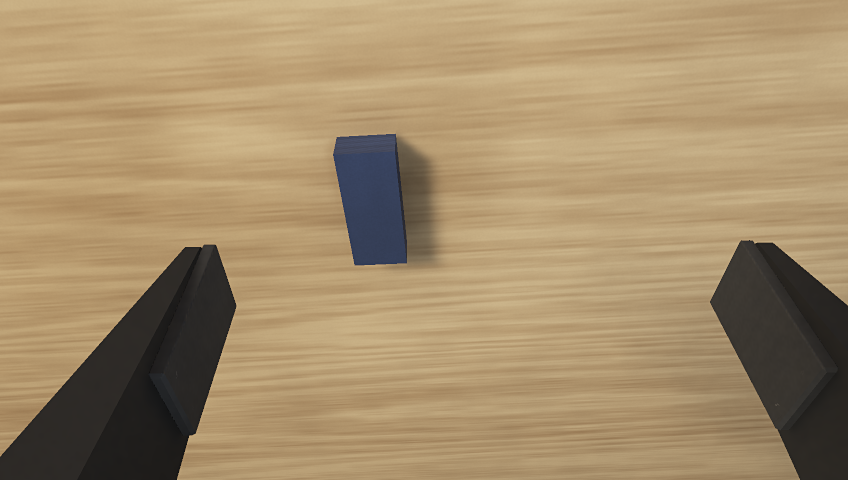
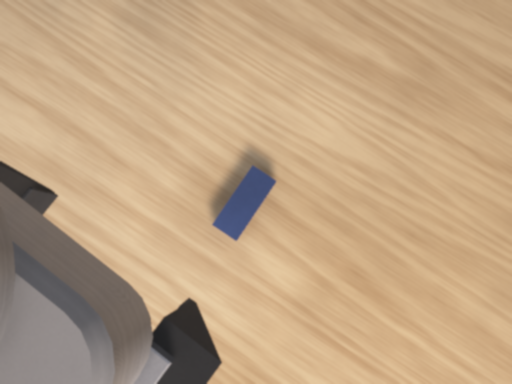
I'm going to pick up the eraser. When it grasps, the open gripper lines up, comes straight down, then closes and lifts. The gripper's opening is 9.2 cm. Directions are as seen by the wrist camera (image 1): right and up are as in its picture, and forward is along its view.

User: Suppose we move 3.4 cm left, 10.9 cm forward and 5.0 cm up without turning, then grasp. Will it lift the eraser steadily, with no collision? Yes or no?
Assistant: No

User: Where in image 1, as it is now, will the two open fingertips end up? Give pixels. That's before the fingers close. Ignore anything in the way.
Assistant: [239, 126] and [481, 124]

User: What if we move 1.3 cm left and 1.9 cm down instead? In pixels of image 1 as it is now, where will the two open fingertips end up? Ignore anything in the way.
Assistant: [155, 377] and [651, 373]

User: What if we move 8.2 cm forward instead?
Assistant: [314, 259] and [590, 257]

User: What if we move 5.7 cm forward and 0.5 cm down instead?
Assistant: [297, 281] and [617, 278]

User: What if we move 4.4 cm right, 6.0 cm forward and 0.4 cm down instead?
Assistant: [451, 277] and [765, 275]
